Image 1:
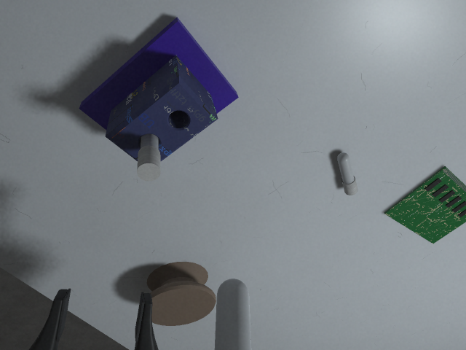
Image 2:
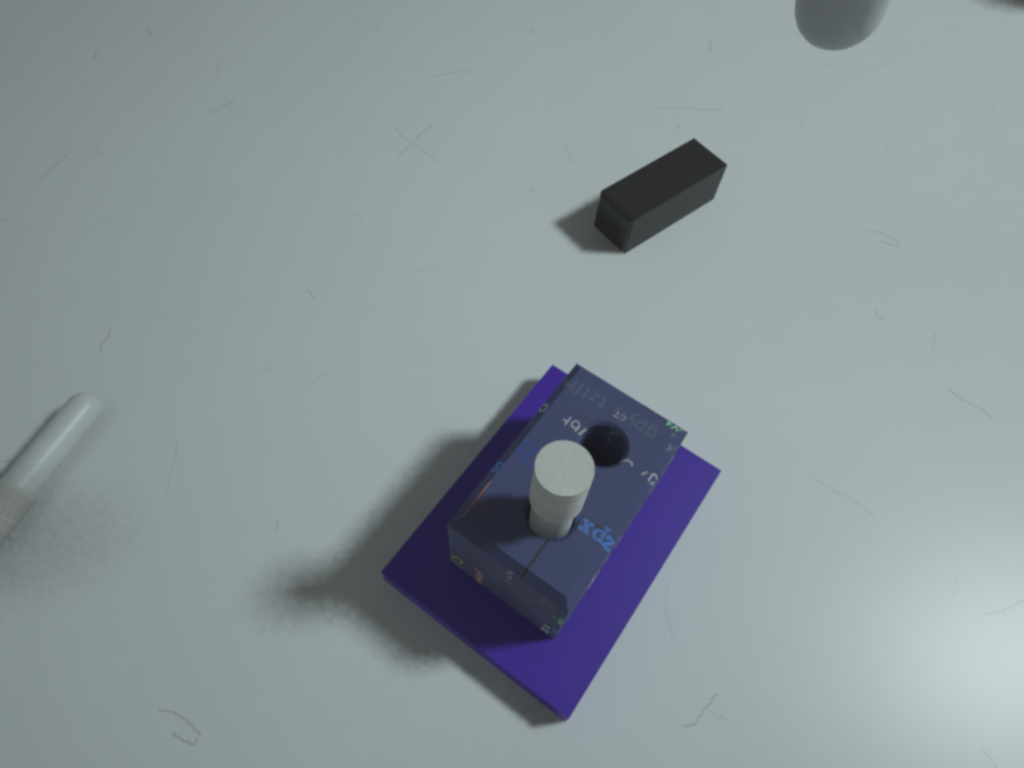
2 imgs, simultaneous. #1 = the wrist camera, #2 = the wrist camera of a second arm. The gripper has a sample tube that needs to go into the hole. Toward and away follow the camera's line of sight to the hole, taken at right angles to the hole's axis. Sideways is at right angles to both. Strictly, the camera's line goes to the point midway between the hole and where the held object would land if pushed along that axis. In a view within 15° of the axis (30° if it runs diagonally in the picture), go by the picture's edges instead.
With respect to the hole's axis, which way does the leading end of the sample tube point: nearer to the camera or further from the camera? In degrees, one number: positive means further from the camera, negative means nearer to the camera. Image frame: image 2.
7
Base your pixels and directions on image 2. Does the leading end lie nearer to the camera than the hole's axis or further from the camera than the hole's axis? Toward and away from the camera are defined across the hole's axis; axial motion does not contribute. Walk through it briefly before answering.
Image 2: leading end at [829, 40], hole at [602, 444]
Image 1: leading end at [232, 281], hole at [178, 120]
Let g be the gap along the axis, d the offset away from image 2's camera, and s the offset to the right in image 2
s ≈ 6.9 mm
In image 2 it looks 45.9 mm out along the axis: 0.45 g + 0.89 d - 0.05 s = 45.9
In image 1 it looks 43.6 mm out along the axis: 0.5 g - 0.64 d + 0.59 s = 43.6
Solving: g = 88.4 mm, d = 7.3 mm
So: Further
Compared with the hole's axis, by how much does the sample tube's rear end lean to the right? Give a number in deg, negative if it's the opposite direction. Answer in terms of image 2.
-8
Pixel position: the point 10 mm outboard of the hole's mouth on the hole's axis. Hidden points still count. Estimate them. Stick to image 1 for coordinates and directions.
[179, 131]
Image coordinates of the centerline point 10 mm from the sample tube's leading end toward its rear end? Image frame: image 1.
[232, 317]
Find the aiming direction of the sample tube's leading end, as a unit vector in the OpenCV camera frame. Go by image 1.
[0.00, -0.64, 0.77]
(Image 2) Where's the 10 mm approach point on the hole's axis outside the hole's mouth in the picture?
[610, 422]
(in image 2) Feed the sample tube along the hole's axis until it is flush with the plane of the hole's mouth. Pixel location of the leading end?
[645, 430]
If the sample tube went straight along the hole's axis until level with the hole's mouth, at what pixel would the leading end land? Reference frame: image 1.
[199, 117]
